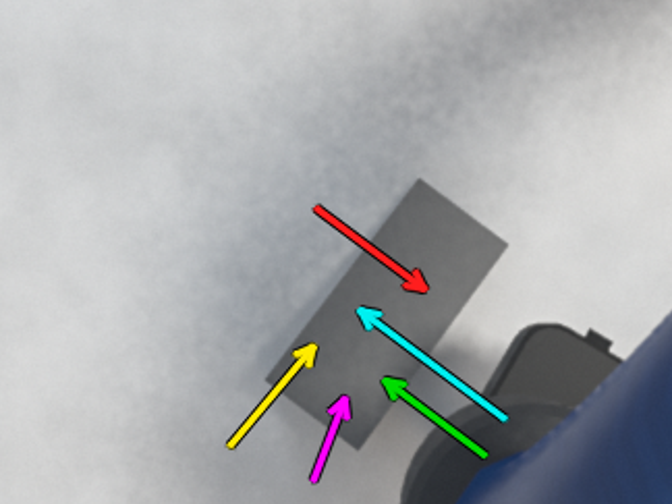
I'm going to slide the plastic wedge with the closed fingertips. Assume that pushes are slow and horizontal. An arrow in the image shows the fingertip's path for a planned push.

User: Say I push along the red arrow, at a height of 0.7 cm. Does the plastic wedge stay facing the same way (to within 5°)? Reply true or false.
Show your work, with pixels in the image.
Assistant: The push goes from (317, 208) to (424, 288).
In the image, it goes mostly right.
The center of mass is at (368, 338).
The push's line passes above the center of mass.
Pushing right, above the center of mass, turns it clockwise.
Answer: false
